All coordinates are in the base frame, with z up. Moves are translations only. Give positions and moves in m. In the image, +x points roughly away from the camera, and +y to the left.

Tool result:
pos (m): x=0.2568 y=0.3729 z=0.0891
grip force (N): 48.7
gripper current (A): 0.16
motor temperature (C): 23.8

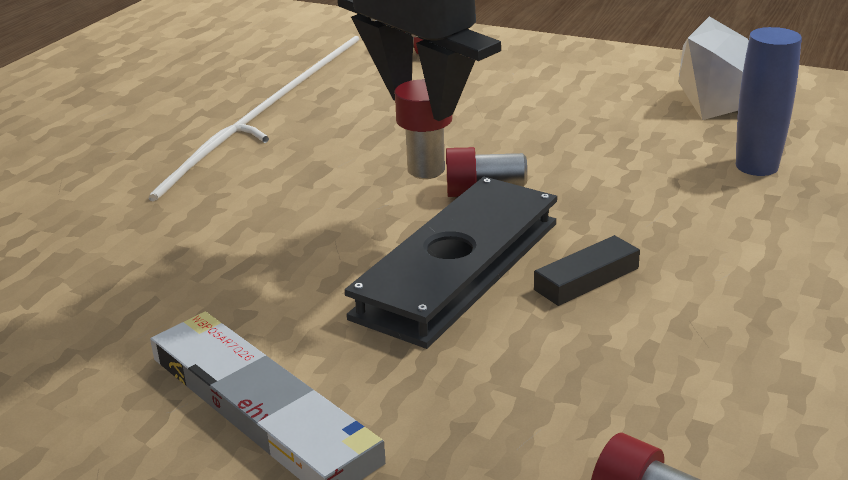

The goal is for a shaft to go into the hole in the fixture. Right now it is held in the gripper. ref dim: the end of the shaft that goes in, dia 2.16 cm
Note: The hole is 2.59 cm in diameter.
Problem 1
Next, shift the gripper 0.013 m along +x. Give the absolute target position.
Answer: x=0.2698 y=0.3729 z=0.0891
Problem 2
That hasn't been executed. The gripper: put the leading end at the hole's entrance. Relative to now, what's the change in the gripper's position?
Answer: x=-0.0313 y=-0.0171 z=-0.0289
